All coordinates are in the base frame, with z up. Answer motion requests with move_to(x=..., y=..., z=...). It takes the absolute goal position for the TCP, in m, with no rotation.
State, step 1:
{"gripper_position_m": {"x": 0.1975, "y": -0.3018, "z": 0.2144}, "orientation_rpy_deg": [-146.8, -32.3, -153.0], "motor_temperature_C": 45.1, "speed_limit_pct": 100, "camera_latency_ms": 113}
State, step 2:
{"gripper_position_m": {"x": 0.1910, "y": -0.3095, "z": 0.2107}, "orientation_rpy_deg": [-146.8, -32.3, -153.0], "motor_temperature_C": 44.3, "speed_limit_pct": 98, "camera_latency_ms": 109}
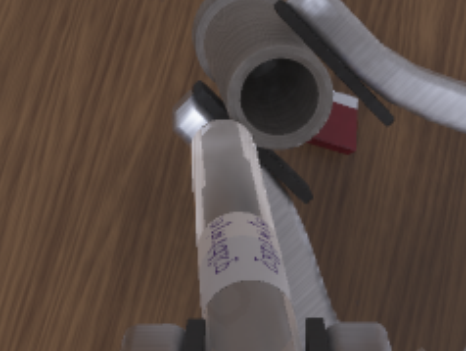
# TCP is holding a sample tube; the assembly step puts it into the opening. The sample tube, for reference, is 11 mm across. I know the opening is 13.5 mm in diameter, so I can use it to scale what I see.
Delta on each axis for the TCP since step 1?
{"x": -0.0065, "y": -0.0077, "z": -0.0037}
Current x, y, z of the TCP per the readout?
{"x": 0.1910, "y": -0.3095, "z": 0.2107}
